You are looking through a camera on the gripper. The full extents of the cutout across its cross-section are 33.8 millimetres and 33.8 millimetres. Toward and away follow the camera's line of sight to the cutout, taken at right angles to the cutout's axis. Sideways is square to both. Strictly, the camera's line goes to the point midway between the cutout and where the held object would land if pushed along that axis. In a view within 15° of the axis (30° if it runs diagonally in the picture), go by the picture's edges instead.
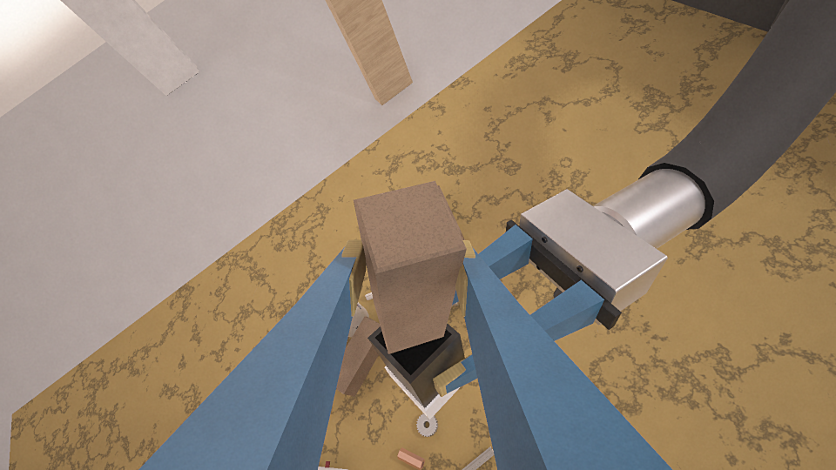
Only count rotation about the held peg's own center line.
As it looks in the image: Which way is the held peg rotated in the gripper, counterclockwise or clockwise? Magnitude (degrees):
counterclockwise, 17.6°
